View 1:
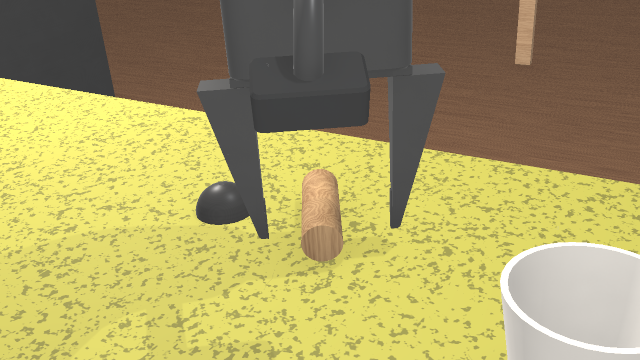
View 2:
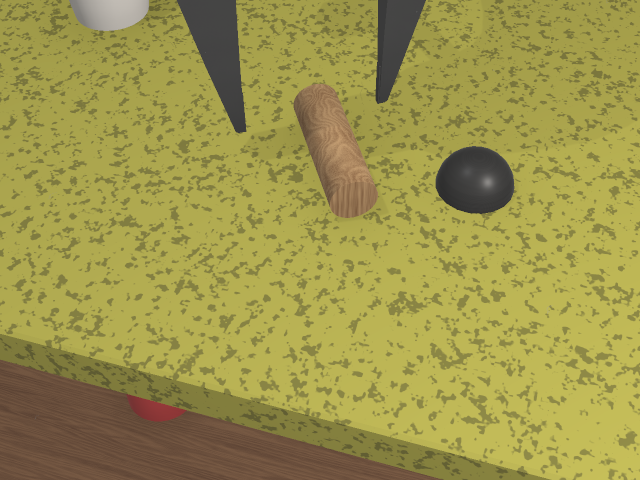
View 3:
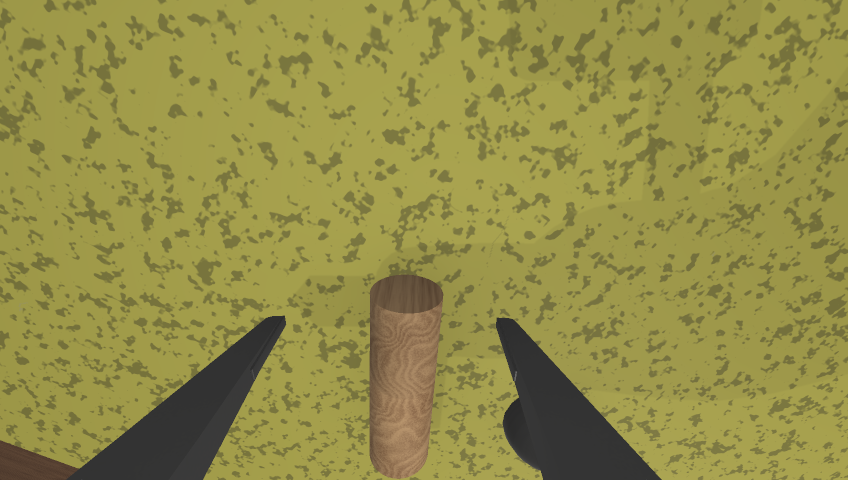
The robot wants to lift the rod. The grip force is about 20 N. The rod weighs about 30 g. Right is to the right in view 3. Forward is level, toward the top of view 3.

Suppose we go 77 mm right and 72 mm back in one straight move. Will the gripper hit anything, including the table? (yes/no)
yes
